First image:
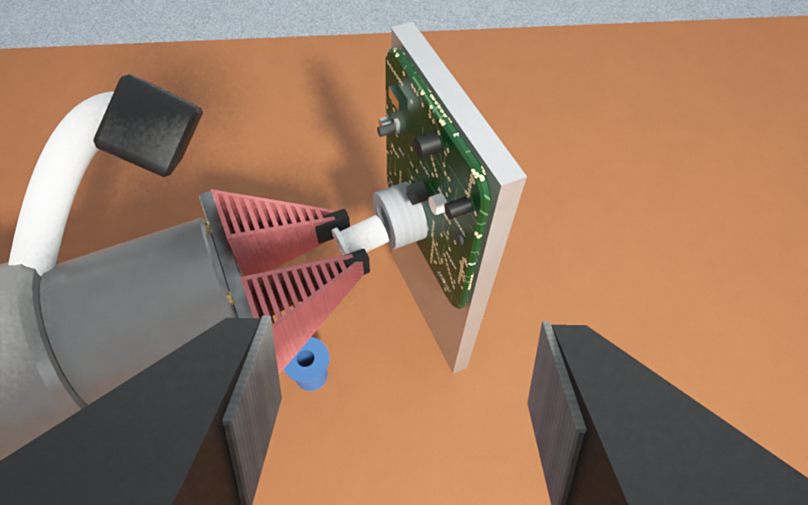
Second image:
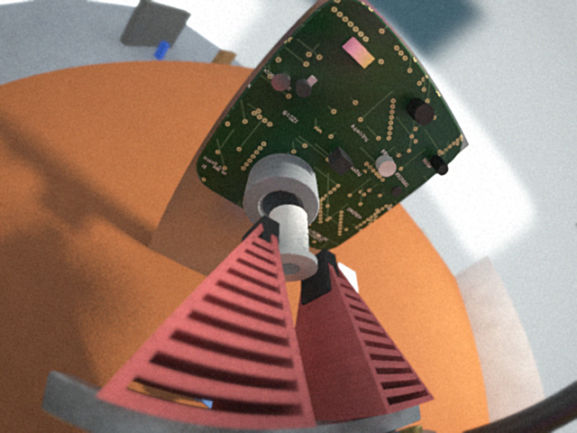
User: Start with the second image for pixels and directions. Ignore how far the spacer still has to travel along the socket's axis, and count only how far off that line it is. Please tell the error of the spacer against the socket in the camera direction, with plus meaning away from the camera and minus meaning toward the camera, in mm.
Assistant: +1.9 mm
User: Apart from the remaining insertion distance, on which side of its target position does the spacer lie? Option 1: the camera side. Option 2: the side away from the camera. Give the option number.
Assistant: 2
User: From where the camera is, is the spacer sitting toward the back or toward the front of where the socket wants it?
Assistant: back
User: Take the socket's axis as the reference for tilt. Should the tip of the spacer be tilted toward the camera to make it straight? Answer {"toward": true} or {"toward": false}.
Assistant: {"toward": false}
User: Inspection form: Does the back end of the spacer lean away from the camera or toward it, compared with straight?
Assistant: The back end leans 6° away from the camera.
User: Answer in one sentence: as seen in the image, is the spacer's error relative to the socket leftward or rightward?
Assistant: Its error is rightward.
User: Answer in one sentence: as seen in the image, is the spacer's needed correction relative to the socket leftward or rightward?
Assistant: Its needed correction is leftward.
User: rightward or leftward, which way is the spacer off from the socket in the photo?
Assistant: rightward
